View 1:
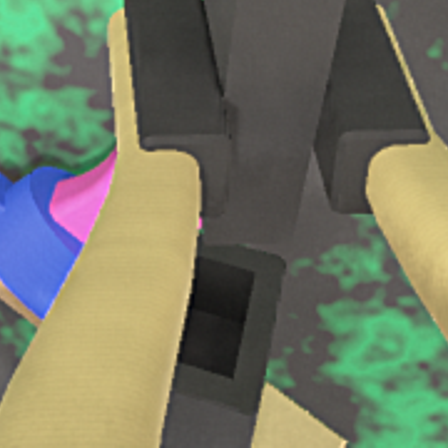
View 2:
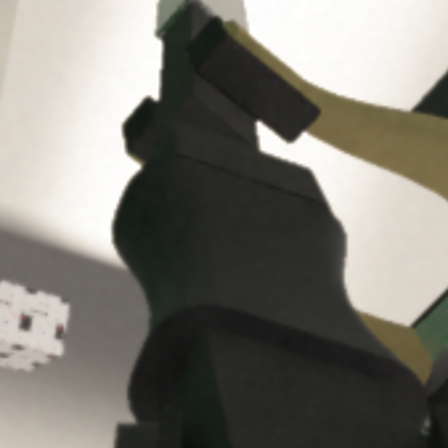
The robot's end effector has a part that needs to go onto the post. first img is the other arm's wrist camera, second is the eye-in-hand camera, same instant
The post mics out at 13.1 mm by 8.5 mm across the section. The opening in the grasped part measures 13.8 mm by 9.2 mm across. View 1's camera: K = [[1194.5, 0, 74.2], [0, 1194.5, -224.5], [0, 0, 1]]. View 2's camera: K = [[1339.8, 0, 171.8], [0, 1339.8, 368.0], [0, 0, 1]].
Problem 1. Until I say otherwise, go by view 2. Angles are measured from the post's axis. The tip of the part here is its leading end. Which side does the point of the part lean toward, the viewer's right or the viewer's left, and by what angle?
The viewer's left, 5°

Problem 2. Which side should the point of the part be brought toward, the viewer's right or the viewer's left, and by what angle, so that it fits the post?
The viewer's right, 5°

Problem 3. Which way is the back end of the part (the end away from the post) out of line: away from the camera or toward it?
Away from the camera

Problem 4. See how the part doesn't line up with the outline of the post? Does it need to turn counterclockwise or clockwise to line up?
clockwise

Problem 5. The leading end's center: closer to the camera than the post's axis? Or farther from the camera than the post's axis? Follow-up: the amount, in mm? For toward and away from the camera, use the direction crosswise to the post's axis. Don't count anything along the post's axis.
closer, 1.1 mm

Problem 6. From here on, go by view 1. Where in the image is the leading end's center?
[205, 311]

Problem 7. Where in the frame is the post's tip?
[238, 183]

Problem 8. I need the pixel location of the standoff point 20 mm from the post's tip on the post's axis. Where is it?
[222, 283]

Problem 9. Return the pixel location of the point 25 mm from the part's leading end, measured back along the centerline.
[187, 426]

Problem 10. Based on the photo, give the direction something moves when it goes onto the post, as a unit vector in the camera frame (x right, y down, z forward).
[0.00, -0.77, -0.63]

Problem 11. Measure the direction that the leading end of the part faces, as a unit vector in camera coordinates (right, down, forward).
[0.03, -0.83, -0.56]

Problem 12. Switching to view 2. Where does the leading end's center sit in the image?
[218, 199]

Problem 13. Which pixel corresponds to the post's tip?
[208, 145]

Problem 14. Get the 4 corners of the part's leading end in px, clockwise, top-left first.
[165, 115], [316, 168], [267, 277], [120, 229]

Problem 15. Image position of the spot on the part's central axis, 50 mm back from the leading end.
[277, 396]

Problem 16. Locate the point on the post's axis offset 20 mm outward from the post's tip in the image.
[210, 190]

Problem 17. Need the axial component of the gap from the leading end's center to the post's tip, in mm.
26.5 mm

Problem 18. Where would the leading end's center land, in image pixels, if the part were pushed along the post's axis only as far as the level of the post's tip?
[214, 137]

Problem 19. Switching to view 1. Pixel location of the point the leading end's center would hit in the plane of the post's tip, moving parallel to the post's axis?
[224, 182]

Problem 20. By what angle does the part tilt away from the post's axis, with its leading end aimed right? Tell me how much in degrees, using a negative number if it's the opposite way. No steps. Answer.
0
